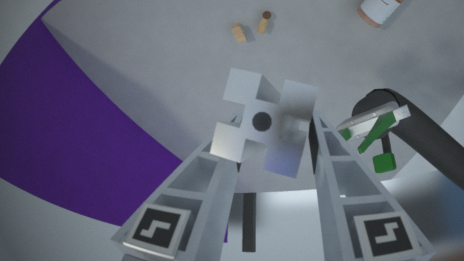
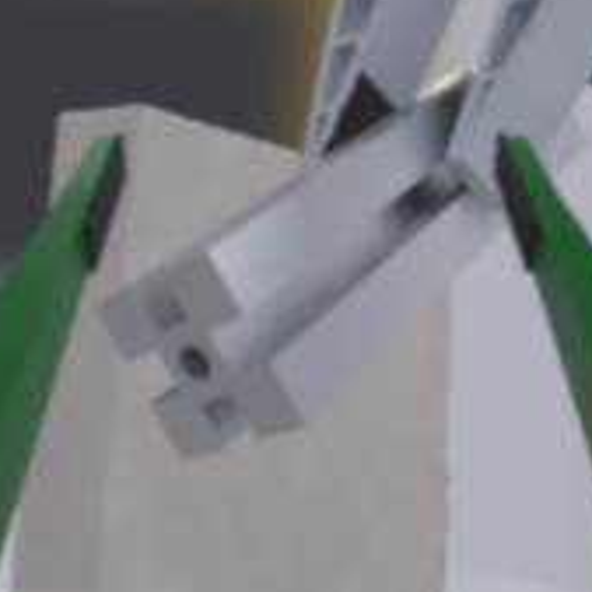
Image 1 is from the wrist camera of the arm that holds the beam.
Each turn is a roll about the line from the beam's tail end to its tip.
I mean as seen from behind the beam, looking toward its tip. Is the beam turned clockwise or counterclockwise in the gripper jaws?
clockwise
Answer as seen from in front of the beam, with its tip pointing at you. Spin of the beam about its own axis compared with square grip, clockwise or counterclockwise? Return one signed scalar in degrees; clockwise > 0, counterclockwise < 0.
-13
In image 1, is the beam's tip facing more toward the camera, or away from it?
away
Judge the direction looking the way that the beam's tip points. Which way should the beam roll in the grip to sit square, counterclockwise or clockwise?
counterclockwise
